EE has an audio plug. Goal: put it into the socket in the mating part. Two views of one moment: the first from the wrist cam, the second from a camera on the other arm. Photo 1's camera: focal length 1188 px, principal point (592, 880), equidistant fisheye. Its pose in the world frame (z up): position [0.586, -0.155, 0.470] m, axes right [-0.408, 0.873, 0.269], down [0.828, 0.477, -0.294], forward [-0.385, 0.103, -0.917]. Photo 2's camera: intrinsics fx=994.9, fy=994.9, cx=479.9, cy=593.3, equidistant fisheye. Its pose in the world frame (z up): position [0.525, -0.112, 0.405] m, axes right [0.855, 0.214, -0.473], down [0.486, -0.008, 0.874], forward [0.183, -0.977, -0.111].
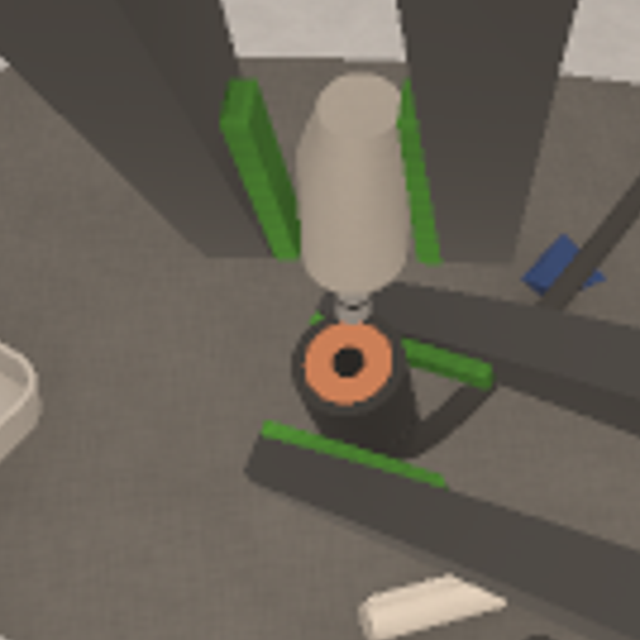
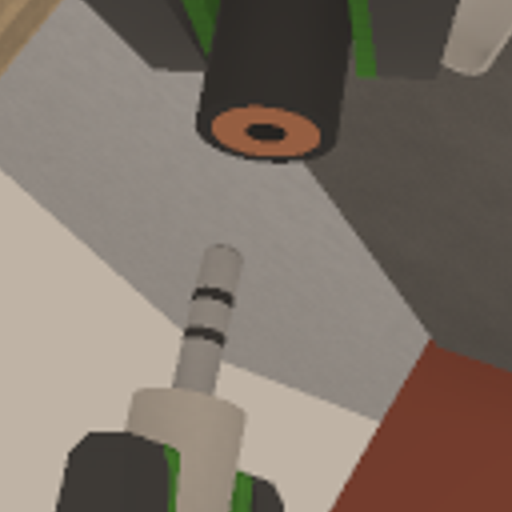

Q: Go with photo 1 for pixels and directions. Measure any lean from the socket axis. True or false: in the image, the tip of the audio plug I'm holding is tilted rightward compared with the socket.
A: False

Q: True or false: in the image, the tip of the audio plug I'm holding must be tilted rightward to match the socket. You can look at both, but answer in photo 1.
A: True

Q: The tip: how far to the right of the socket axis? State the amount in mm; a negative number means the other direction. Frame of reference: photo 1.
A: 2.2
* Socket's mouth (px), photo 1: (348, 362)
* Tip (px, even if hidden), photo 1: (353, 311)
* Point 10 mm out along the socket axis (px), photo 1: (336, 328)
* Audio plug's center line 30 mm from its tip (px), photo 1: (357, 158)
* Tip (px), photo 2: (225, 251)
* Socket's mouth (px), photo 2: (265, 132)
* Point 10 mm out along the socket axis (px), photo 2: (250, 234)
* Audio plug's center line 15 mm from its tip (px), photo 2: (186, 419)
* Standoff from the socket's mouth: 12.2 mm
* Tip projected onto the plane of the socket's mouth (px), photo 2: (245, 124)
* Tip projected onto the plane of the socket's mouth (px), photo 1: (365, 352)
